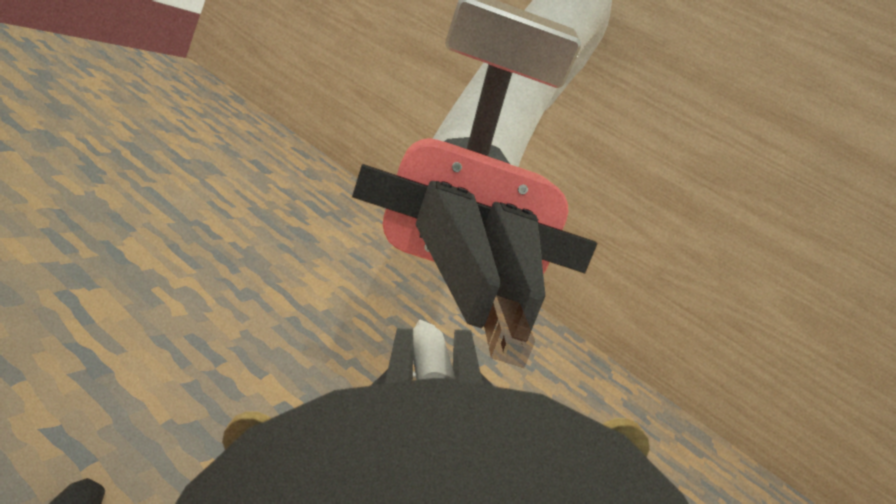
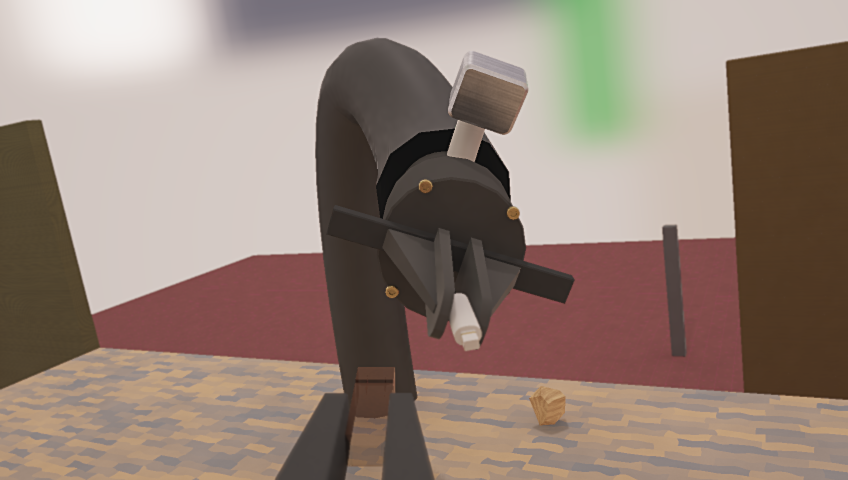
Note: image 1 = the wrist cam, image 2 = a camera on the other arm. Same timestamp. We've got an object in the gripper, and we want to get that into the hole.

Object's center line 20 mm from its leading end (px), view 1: (434, 370)
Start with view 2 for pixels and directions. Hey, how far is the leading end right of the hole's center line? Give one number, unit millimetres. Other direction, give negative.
+24
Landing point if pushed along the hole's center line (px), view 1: (425, 309)
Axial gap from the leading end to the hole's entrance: 12 mm
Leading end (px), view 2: (471, 345)
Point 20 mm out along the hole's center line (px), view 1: (525, 389)
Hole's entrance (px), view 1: (513, 350)
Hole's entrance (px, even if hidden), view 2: (376, 380)
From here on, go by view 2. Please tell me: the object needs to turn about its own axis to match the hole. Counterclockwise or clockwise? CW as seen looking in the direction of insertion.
Counterclockwise
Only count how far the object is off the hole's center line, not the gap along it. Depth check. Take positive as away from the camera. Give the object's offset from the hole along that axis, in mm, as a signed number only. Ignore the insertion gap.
-3
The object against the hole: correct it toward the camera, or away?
away
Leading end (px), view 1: (424, 327)
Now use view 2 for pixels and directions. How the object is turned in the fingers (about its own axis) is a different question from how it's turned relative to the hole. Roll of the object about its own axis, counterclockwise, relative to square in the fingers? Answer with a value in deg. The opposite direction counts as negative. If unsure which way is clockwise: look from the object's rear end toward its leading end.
-25
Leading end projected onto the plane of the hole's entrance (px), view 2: (475, 367)
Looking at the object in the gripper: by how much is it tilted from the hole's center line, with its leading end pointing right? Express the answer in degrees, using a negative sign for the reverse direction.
+6
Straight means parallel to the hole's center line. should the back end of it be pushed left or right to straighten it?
right
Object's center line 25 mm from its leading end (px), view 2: (456, 305)
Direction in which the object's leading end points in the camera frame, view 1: [-0.11, -0.27, 0.96]
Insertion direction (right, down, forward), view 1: [-0.01, -0.25, 0.97]
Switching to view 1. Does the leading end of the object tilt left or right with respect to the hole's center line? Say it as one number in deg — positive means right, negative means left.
-6
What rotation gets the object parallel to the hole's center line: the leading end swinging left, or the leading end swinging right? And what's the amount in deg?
Right, 6°
